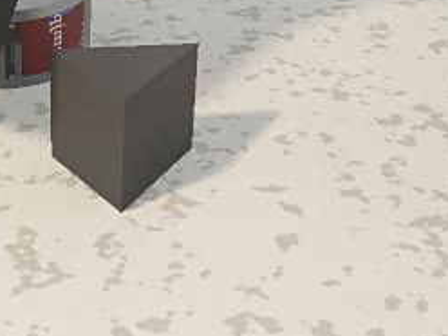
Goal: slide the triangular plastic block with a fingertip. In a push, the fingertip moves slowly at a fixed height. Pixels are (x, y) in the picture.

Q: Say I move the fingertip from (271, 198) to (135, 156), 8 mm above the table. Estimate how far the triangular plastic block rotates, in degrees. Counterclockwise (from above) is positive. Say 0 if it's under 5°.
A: 0
